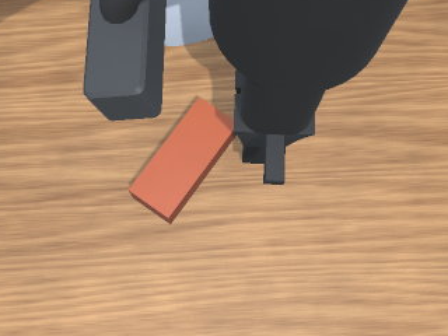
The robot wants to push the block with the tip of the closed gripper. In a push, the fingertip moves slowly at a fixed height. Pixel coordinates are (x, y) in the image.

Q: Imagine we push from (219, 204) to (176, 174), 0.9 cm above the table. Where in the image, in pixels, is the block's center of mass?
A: (184, 161)

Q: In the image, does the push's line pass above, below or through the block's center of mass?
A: Below it

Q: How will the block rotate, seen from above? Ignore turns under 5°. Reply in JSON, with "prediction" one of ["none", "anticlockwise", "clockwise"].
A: {"prediction": "clockwise"}
